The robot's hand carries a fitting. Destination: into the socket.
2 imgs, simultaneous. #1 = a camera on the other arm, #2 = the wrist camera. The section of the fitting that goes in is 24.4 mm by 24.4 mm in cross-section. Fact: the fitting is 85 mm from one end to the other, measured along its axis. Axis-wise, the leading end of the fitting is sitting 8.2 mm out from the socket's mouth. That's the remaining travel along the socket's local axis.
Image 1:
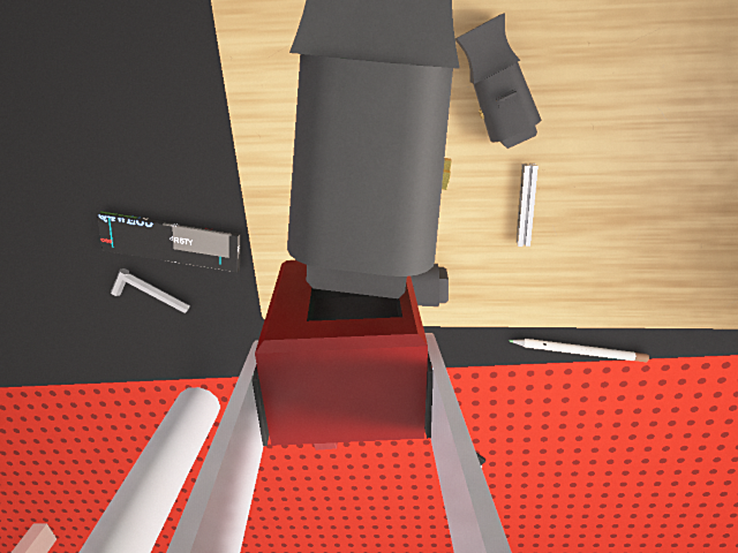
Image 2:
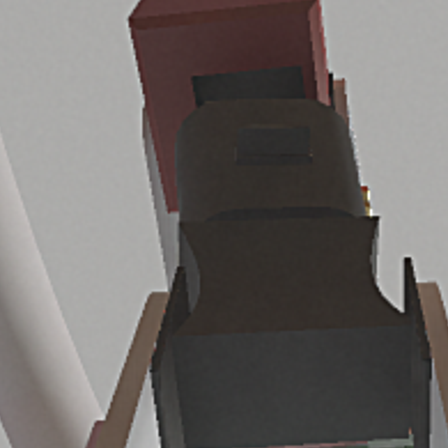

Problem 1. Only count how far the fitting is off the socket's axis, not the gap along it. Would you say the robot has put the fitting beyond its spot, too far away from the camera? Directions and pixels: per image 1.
No
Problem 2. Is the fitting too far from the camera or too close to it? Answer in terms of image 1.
Too close to the camera, by 3 mm.
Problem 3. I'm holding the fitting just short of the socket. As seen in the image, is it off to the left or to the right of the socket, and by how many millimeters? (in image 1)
To the right, 2 mm
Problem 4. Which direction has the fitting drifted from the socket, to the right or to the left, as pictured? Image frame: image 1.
It has drifted to the right.
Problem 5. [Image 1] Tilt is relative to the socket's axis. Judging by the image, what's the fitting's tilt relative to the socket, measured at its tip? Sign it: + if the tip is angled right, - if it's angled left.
-6°
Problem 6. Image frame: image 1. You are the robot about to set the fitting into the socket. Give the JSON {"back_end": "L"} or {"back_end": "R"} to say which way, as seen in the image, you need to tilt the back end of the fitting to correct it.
{"back_end": "L"}
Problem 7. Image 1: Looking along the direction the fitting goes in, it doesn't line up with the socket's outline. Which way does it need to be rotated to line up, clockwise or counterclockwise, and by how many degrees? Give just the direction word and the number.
counterclockwise 8
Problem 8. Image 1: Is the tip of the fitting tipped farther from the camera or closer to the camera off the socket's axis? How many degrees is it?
1° farther
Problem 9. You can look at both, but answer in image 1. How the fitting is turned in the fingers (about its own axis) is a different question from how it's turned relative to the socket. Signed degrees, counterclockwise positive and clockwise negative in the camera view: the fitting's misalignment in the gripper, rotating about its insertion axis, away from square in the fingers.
-4°
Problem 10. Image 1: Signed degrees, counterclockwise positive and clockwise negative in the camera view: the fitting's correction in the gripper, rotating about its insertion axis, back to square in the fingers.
4°
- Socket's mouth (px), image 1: (354, 294)
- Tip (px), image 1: (360, 273)
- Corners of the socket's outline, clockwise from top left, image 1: (313, 275), (394, 272), (402, 317), (306, 321)
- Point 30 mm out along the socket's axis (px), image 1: (349, 193)
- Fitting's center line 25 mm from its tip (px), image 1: (367, 184)
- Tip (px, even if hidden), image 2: (261, 146)
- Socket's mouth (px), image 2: (253, 122)
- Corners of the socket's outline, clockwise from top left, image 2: (190, 76), (301, 65), (313, 165), (208, 176)
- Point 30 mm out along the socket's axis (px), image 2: (245, 178)
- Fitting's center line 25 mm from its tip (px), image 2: (269, 196)
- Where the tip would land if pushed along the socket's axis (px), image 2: (263, 132)
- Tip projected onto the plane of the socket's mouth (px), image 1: (361, 299)
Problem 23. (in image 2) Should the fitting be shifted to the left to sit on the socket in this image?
Yes
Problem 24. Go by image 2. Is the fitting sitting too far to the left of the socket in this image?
No
